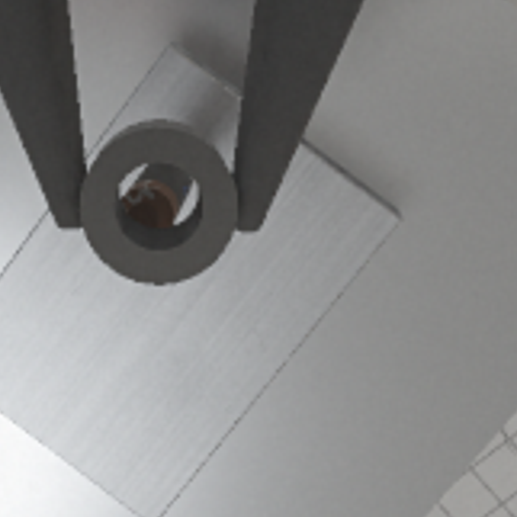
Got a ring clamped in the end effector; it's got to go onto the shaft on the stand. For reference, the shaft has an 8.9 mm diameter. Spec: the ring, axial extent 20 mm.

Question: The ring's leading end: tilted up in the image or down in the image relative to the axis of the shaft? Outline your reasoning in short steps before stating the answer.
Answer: Leading end at (159, 189)
20 mm back along its center line: (158, 206)
If it were straight, that would be at (142, 215)
The difference has a component of 9.6 px up in the image
At about 7.67 px/mm, that's 9.6 / 7.67 = 1.3 mm
Its back end leans asin(1.3 / 20) = 4° that way, so its leading end points down in the image
Final answer: down

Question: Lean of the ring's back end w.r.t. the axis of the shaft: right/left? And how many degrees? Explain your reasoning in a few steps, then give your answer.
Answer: Leading end at (159, 189)
20 mm back along its center line: (158, 206)
If it were straight, that would be at (142, 215)
The difference has a component of 16.4 px right
At about 7.76 px/mm, that's 16.4 / 7.76 = 2.1 mm
Its back end leans asin(2.1 / 20) = 6° that way, so its leading end points left
Final answer: right, 6 deg

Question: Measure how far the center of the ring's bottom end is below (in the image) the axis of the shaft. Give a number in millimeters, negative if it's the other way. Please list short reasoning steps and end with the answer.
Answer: Leading end at (159, 189), shaft at (143, 219)
Gap along the axis ≈ 3.1 mm
Pushed straight on, it lands at (161, 186)
Its miss has a component of 33.3 px up in the image
Scale that way ≈ 6.7 px/mm
Offset = 33.3 / 6.7 = 5.0 mm
Final answer: -5.0

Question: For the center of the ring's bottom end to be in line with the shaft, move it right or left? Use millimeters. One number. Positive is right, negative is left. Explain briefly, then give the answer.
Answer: Leading end at (159, 189), shaft at (143, 219)
Gap along the axis ≈ 3.1 mm
Pushed straight on, it lands at (161, 186)
Its miss has a component of 18.1 px right
Scale that way ≈ 6.77 px/mm
Offset = 18.1 / 6.77 = 2.7 mm
Final answer: -2.7
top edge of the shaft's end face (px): (143, 202)
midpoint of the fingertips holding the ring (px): (158, 206)
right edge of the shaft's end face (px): (159, 219)
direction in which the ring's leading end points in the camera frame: [0.01, -0.11, 0.99]
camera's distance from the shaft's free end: 18.4 cm
